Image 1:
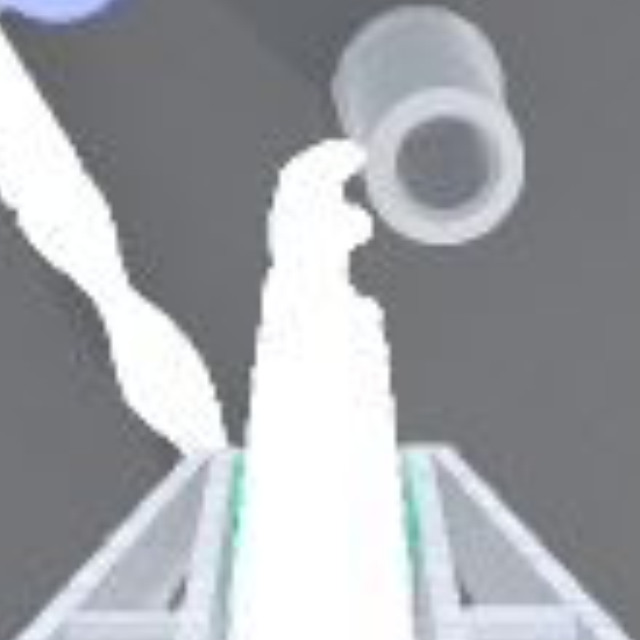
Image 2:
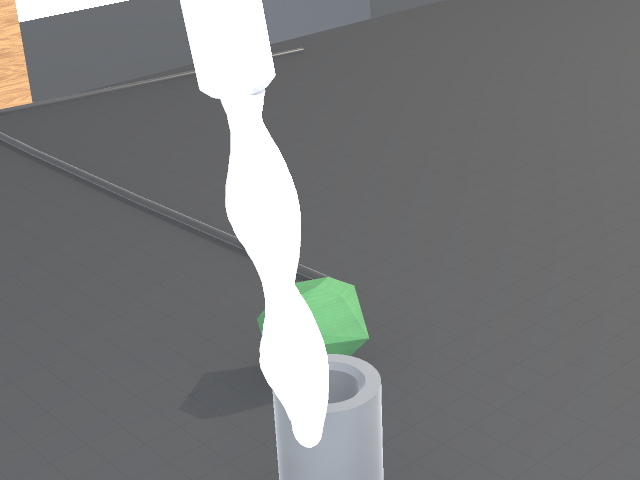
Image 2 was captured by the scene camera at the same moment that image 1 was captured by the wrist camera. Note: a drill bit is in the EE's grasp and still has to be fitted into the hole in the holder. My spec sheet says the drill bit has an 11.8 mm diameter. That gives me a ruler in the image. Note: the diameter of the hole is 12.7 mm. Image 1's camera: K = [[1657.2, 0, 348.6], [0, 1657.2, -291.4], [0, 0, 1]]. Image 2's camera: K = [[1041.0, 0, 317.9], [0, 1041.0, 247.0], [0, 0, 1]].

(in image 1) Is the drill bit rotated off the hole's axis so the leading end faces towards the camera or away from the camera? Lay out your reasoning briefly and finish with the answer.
If it were straight, the drill bit would be seen about 21° from end-on
It's seen about 14° from end-on
Its rear end leans 21 - 14 = 7° towards the camera, so its leading end points away from the camera
Final answer: away

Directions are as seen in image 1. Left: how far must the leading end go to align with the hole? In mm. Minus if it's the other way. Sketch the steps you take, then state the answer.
Leading end at (321, 167), hole at (444, 166)
Gap along the axis ≈ 0.4 mm
Pushed straight in, it lands at (321, 166)
Its miss has a component of 120.2 px left
Scale that way ≈ 7.66 px/mm
Offset = 120.2 / 7.66 = 15.7 mm
Final answer: -15.7

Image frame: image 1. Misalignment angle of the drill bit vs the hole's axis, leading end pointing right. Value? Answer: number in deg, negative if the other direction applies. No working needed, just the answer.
1

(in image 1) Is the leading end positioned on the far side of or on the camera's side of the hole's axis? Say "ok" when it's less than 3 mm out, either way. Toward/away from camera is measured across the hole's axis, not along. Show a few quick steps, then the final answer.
Image 1: leading end at (321, 167), hole at (444, 166)
Image 2: leading end at (307, 428), hole at (326, 381)
Let g be the gap along the axis, d the offset away from image 1's camera, and s the offset to the right in image 1
s ≈ -15.7 mm
In image 1 it looks -4.9 mm out along the axis: 0.37 g + 0.93 d + 0.09 s = -4.9
In image 2 it looks -8.1 mm out along the axis: 0.85 g + 0.53 s = -8.1
Solving: g = 0.3 mm, d = -3.9 mm
Final answer: camera's side
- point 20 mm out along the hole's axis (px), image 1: (464, 227)
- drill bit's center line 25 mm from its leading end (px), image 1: (321, 223)
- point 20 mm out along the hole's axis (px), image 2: (321, 290)
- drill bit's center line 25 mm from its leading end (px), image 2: (283, 308)
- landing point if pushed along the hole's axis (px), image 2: (307, 429)

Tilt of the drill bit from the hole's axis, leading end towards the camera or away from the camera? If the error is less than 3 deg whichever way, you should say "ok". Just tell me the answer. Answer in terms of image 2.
ok

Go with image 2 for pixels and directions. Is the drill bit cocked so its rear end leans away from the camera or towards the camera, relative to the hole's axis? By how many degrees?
1 deg towards
